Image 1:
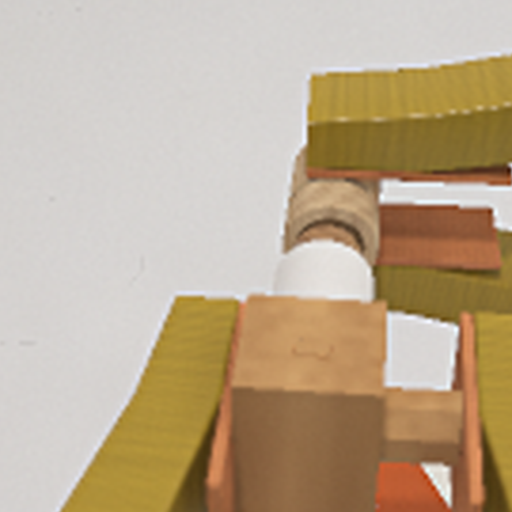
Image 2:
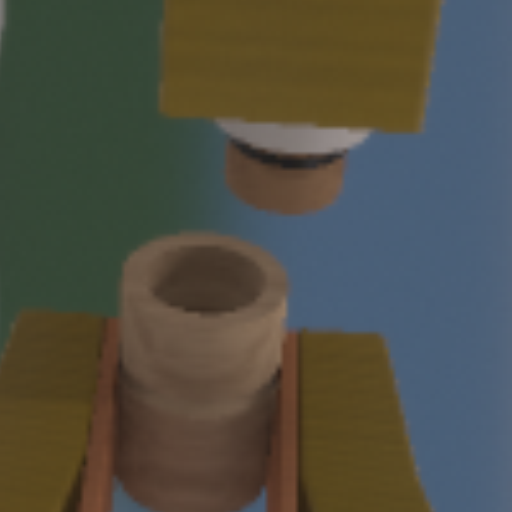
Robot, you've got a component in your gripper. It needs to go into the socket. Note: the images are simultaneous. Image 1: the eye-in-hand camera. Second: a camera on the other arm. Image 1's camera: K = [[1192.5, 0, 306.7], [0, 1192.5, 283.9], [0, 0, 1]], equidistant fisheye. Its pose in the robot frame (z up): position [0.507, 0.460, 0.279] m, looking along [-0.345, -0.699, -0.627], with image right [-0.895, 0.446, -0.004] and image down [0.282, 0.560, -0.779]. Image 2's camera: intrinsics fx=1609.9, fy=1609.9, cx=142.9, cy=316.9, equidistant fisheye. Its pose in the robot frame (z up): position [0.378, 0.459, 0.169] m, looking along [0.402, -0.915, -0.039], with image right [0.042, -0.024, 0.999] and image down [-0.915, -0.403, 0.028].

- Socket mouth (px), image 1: (330, 247)
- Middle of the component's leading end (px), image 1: (326, 253)
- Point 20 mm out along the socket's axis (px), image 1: (322, 329)
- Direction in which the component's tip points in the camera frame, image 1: [0.07, -0.58, 0.81]
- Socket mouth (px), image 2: (205, 278)
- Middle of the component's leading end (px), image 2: (282, 184)
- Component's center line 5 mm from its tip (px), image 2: (288, 133)
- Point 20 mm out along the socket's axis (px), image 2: (219, 76)
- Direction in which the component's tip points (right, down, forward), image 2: [-0.06, 0.81, 0.59]
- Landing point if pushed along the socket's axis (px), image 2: (272, 282)
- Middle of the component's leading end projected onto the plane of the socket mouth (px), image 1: (330, 215)
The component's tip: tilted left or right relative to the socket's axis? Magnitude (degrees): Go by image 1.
0°
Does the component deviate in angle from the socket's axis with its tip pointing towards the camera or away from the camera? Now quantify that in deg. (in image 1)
Away, 1°
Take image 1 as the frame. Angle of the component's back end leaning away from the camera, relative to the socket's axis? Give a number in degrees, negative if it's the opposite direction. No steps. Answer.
-1
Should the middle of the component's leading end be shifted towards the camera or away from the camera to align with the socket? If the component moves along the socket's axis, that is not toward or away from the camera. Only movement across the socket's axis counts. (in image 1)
Away
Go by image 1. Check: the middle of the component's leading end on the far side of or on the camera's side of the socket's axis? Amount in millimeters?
Camera's side, 6.0 mm
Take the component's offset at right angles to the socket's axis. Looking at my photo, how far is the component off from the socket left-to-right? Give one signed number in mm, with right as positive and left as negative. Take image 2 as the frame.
+6.0 mm
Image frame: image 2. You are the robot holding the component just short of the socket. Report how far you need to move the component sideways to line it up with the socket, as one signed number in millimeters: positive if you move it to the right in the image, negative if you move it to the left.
-6.0 mm
